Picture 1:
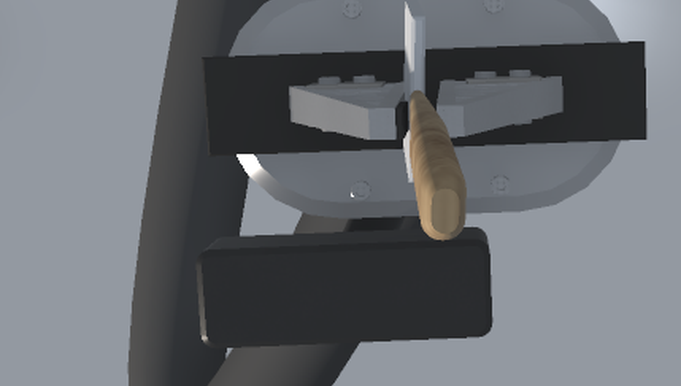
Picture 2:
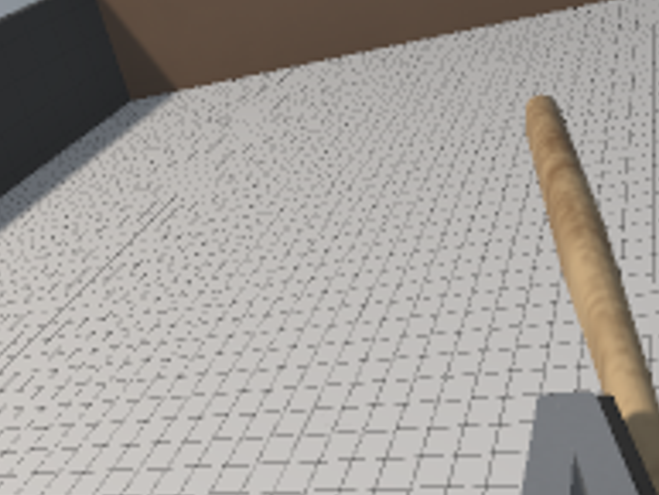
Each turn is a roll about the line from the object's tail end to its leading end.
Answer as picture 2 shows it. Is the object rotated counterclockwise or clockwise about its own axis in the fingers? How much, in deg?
4° counterclockwise

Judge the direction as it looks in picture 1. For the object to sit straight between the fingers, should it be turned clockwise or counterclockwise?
Counterclockwise

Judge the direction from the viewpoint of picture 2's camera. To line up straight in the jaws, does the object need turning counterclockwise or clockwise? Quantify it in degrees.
4° clockwise

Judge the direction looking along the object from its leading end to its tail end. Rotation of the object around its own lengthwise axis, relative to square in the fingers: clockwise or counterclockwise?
Clockwise
